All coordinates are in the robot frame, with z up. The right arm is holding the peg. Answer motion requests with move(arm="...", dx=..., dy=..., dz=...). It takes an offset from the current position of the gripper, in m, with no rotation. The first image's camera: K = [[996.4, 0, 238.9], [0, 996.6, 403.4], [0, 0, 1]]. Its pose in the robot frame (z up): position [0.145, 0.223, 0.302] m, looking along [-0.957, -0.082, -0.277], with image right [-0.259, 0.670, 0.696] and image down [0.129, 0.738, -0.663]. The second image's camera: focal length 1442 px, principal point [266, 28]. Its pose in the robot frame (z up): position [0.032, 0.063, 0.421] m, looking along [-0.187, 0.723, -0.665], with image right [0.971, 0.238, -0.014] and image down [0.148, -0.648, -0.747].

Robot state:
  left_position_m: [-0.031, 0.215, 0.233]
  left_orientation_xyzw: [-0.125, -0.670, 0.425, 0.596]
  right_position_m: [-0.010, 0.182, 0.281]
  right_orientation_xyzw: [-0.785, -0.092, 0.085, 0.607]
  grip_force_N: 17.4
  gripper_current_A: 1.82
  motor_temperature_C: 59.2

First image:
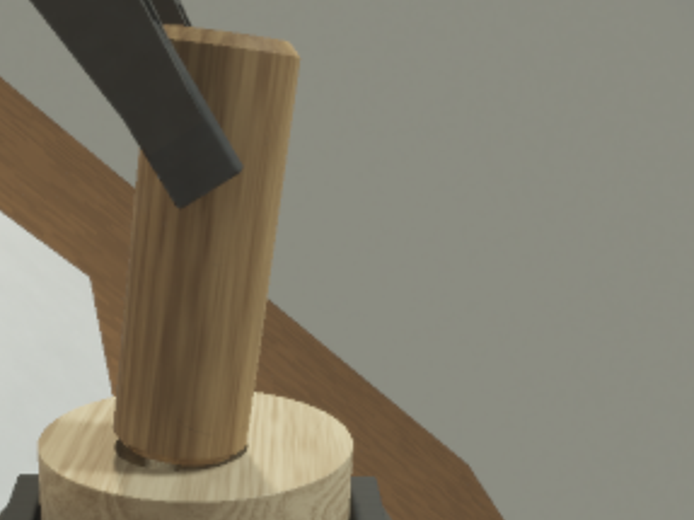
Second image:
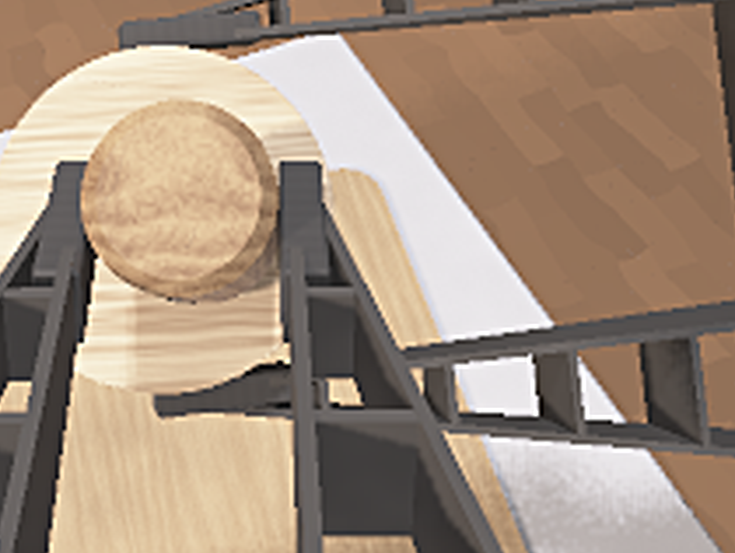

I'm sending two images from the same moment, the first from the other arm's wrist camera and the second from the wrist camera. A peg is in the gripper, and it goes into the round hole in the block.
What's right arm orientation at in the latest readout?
[-0.785, -0.092, 0.085, 0.607]
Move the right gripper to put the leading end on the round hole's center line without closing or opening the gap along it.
move(arm="right", dx=-0.003, dy=-0.001, dz=0.000)
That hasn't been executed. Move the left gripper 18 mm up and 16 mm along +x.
move(arm="left", dx=0.016, dy=0.000, dz=0.018)
